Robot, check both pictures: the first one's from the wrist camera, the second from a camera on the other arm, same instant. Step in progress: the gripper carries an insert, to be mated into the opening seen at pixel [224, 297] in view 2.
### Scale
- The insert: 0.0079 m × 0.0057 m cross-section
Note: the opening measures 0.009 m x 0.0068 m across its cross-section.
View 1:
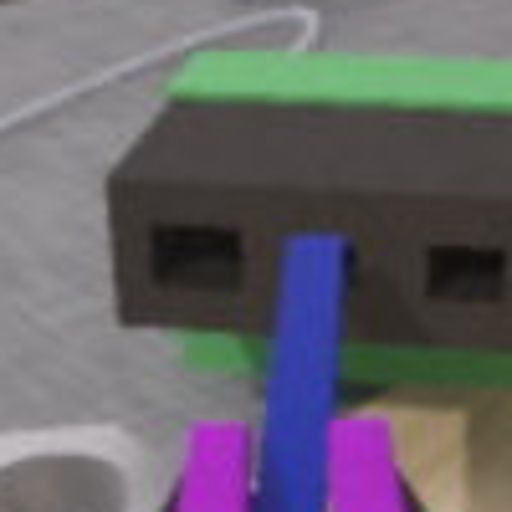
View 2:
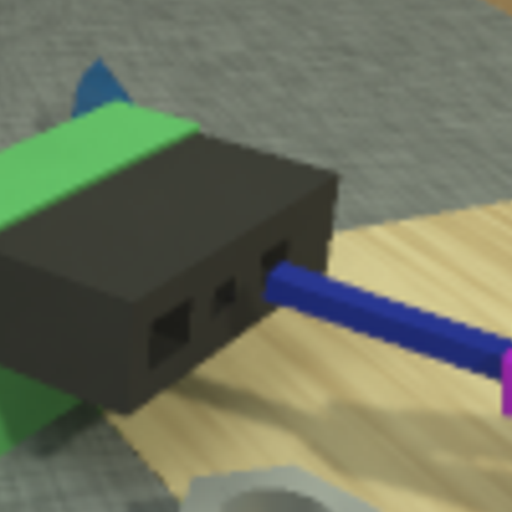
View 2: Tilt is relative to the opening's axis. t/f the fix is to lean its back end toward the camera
true

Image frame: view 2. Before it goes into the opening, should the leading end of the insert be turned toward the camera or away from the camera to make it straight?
away

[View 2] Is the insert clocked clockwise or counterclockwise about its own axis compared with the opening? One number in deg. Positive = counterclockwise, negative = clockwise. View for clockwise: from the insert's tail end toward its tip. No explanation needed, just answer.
0

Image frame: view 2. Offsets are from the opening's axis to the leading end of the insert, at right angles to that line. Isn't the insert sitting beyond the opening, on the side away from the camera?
No

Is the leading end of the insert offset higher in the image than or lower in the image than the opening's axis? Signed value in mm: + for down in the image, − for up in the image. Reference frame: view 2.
-6.7

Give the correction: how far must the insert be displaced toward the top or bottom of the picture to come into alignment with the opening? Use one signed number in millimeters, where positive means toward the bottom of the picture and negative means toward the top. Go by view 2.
+6.7 mm

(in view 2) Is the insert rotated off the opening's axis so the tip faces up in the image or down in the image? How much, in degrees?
0 degrees
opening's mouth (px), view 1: (328, 266)
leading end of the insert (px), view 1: (316, 252)
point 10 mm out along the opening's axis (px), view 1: (317, 294)
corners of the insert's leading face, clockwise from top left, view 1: (289, 235), (343, 235), (343, 268), (290, 268)
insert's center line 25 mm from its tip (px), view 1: (307, 344)
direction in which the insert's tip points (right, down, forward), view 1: [0.05, -0.49, 0.87]
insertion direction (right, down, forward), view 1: [0.17, -0.42, 0.89]
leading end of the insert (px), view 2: (273, 280)
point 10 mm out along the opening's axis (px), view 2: (264, 311)
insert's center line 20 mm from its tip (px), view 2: (362, 311)
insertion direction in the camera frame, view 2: [-0.81, -0.32, 0.48]
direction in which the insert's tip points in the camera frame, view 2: [-0.87, -0.34, 0.35]
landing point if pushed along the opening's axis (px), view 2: (228, 265)
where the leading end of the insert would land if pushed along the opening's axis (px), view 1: (329, 222)

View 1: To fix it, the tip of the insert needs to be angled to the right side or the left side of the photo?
It needs to be angled to the right side.

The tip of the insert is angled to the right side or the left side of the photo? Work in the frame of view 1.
It is angled to the left side.

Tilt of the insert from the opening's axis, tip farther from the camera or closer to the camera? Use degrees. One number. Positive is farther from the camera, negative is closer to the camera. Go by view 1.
-1
